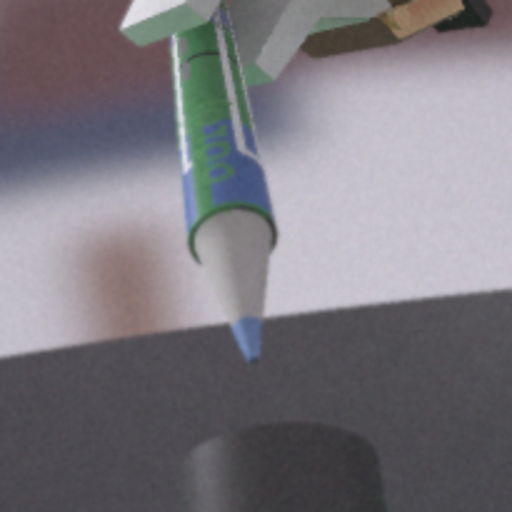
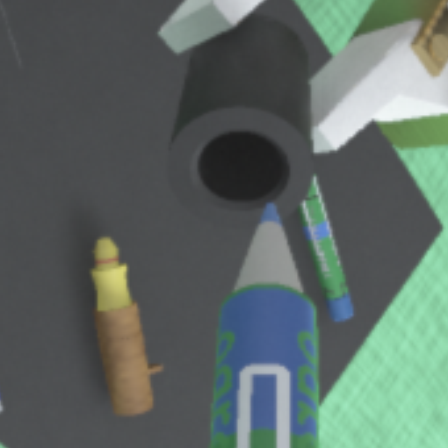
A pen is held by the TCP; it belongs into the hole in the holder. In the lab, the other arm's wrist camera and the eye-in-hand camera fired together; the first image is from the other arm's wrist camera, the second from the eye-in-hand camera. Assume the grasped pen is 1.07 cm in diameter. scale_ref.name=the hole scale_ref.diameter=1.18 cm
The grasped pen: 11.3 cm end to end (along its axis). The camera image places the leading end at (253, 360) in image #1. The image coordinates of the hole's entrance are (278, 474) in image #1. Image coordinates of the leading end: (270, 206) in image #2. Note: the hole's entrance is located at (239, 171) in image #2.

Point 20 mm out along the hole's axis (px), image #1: (264, 316)
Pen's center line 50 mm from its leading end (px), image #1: (211, 101)
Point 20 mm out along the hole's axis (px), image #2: (232, 262)
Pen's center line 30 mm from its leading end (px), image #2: (265, 401)
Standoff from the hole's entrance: 11.0 mm
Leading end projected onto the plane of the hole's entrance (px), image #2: (272, 160)
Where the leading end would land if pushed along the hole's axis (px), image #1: (261, 454)

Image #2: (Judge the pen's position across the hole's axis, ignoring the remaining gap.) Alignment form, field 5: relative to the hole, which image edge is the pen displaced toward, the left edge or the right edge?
Right edge

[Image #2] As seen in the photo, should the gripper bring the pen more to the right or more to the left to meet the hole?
It should bring it more to the left.

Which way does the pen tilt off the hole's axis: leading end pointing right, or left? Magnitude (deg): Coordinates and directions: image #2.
0°

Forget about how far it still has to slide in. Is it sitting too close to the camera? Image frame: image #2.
Yes

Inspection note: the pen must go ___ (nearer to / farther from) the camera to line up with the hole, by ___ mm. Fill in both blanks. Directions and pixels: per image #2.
Farther from, 2.0 mm

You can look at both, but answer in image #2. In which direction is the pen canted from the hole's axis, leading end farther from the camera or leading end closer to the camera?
Closer

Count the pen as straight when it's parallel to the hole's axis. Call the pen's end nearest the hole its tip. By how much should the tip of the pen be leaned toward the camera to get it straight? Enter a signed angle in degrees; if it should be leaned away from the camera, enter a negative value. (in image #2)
-6°

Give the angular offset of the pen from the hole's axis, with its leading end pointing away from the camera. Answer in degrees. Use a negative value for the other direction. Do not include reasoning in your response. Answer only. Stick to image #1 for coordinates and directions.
-4

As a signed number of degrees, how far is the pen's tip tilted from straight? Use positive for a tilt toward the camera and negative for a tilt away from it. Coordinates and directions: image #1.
+4°
